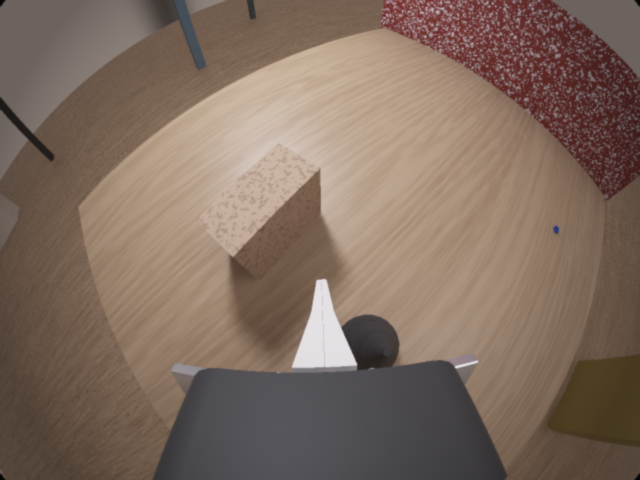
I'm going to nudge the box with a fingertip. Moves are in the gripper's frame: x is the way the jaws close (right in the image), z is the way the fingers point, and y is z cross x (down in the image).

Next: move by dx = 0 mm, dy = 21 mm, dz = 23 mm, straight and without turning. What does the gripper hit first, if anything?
Nothing

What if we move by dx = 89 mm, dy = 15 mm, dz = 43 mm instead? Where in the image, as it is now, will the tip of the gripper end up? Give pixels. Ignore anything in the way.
(419, 269)

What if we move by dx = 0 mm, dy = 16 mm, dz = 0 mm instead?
(322, 305)
